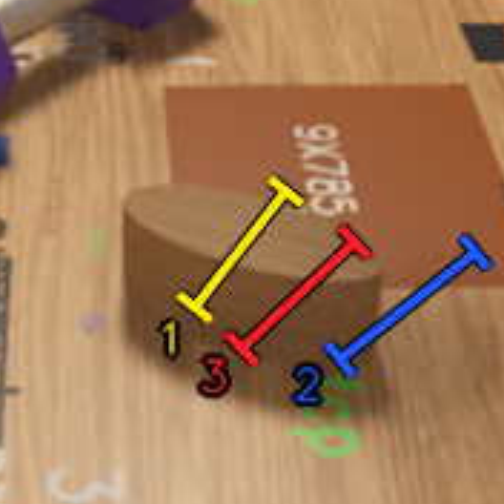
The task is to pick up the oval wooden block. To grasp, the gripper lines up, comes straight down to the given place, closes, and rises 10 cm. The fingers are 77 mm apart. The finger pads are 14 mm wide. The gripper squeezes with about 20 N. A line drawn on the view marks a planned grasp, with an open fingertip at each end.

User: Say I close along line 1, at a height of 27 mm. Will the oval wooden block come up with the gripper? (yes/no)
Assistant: yes
